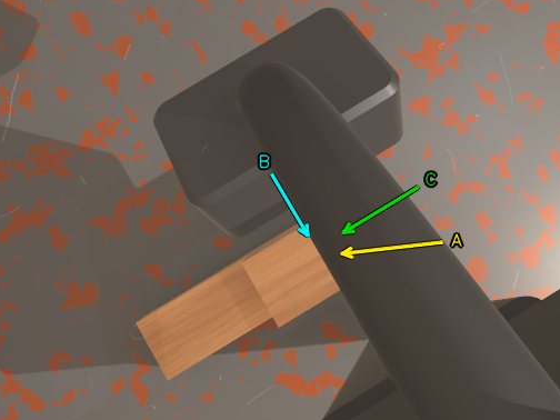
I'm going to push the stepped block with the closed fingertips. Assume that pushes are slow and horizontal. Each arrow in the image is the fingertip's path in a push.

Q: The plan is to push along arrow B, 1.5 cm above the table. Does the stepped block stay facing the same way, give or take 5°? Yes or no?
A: No
